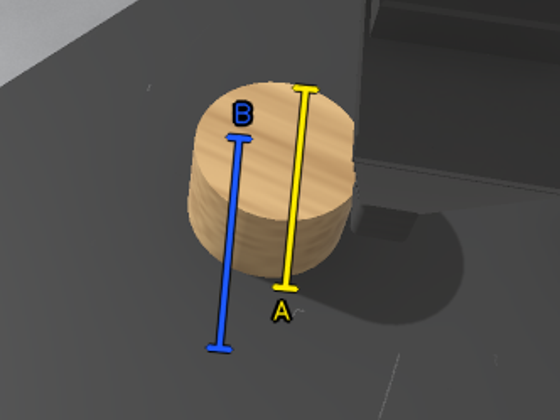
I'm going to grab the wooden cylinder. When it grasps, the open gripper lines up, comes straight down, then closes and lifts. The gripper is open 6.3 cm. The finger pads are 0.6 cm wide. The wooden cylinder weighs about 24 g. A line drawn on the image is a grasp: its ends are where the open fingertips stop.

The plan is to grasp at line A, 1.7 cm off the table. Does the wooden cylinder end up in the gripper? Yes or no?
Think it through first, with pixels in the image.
Open fingertips: (285, 287) and (305, 88)
Way in: clear.
The fingers overlap it by 1.1 cm from their tips.
Width at the pads: 4.1 cm
Once gripped, the pads press on it about 10° from head-on.
Weight: about 24 g
Center of mass: (272, 179), 0.6 cm horizontally from the middle of where it's gripped
The pads can hold that.
Answer: Yes
